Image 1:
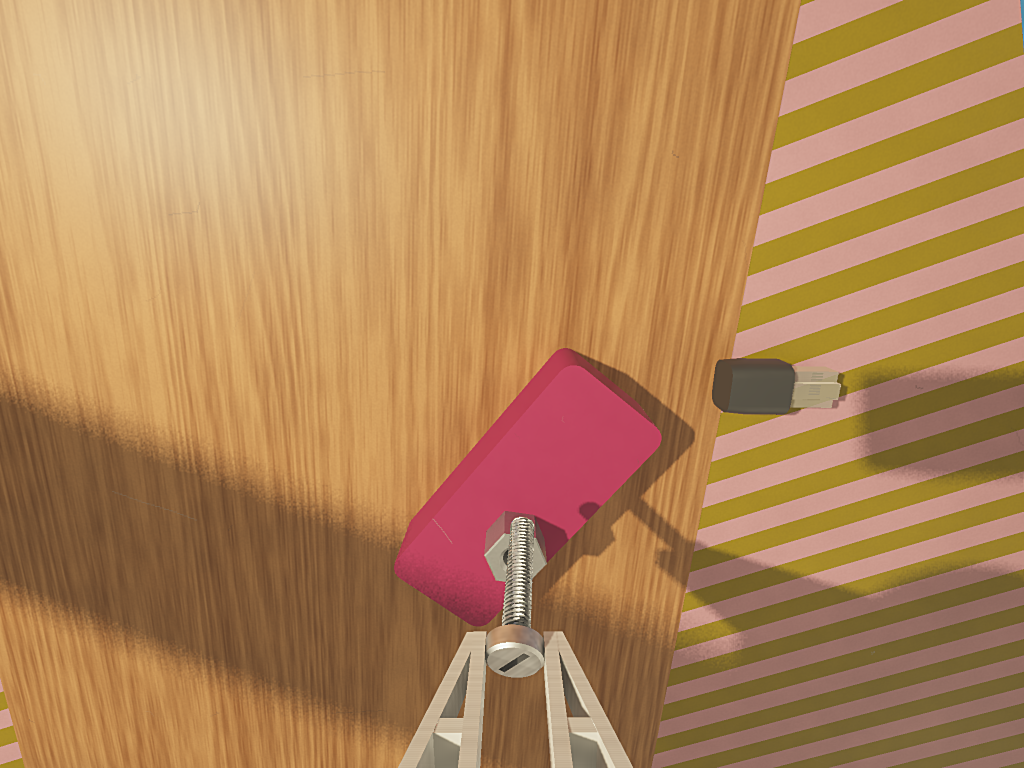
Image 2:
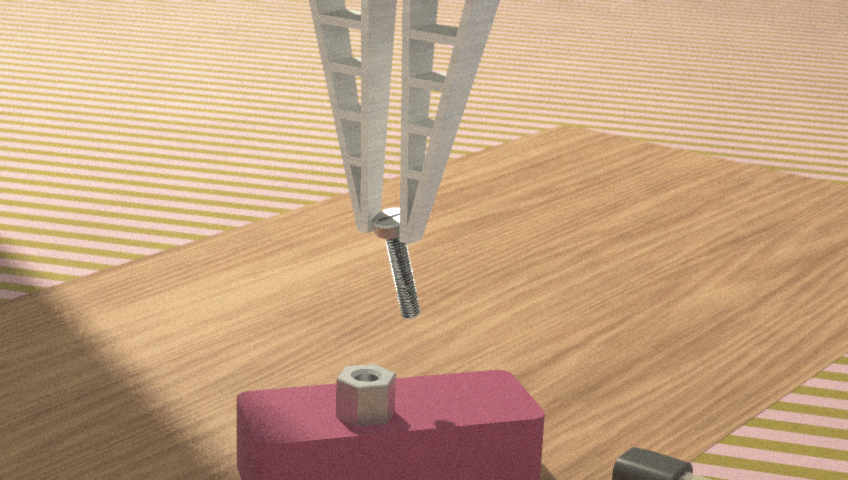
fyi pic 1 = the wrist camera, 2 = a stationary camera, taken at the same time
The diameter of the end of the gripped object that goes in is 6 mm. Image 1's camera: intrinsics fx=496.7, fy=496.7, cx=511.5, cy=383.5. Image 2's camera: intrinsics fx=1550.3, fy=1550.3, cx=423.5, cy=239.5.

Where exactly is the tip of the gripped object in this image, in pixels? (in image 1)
(522, 524)
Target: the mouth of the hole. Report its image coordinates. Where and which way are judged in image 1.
(515, 560)
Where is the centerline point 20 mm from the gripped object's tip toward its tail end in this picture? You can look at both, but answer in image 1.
(518, 596)
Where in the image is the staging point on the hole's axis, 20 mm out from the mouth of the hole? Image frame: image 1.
(516, 610)
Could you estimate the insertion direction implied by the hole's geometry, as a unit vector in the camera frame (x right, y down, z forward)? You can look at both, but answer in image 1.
[0.00, -0.28, 0.96]
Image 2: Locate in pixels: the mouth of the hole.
(366, 375)
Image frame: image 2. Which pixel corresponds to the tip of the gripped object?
(411, 314)
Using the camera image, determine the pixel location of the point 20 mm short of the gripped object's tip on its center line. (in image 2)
(399, 257)
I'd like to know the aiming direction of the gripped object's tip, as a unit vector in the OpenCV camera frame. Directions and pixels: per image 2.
[0.17, 0.86, 0.49]
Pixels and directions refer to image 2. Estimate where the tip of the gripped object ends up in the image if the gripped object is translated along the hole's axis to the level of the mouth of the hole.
(409, 355)
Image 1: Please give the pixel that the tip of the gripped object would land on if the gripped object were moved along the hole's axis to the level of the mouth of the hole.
(521, 497)
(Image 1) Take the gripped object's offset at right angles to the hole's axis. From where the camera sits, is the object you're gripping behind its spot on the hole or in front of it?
In front
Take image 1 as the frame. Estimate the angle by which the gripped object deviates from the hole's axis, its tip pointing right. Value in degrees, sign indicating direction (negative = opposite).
4
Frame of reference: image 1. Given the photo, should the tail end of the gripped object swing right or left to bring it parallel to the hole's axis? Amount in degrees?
4° right
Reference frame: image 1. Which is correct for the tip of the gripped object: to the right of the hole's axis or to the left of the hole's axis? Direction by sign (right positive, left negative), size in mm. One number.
2
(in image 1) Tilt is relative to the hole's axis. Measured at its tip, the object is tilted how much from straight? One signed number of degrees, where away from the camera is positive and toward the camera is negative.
-16°
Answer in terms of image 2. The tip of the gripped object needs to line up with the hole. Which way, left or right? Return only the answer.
Left
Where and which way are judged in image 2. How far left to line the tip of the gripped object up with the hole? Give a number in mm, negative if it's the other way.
13
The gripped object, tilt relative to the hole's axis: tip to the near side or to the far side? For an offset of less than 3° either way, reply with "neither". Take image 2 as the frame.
Far side
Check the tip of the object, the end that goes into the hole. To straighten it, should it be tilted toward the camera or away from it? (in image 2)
Toward the camera
